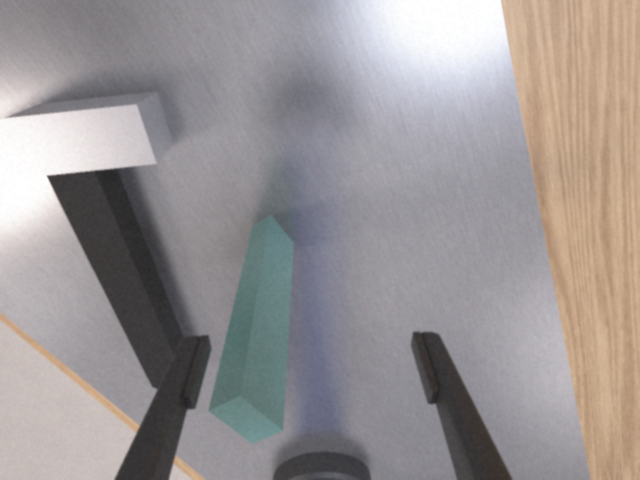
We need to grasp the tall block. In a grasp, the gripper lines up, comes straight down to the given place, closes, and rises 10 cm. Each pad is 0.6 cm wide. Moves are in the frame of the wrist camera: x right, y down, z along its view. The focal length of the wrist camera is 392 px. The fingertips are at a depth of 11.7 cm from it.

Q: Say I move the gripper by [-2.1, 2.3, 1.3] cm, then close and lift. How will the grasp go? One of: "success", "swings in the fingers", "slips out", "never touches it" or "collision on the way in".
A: success

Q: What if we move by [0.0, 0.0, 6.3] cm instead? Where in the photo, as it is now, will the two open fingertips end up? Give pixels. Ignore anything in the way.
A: [249, 305] and [379, 303]

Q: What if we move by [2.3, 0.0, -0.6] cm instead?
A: [284, 347] and [495, 343]

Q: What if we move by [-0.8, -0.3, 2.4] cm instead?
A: [206, 315] and [373, 312]

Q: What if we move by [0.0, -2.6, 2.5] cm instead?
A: [229, 251] and [395, 249]
